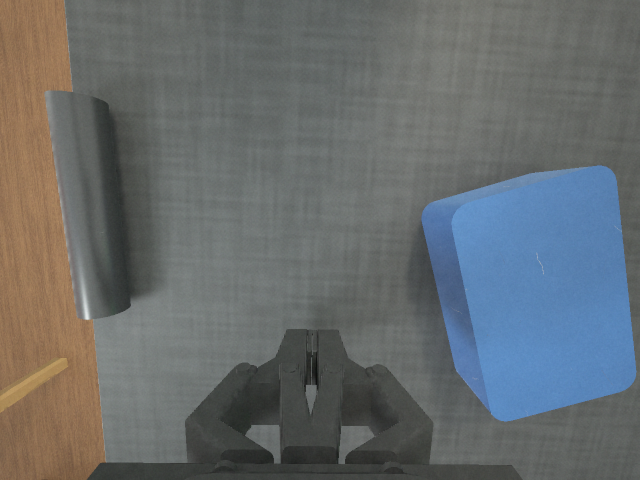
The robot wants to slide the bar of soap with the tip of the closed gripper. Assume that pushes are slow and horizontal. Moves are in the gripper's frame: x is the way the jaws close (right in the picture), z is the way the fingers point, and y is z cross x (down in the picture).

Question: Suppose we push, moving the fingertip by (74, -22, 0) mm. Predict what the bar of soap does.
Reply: It slides along with almost no turn.

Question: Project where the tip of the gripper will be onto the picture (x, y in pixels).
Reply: (481, 300)

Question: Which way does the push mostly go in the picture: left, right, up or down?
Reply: right

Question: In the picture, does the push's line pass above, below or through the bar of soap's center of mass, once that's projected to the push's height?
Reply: Through it
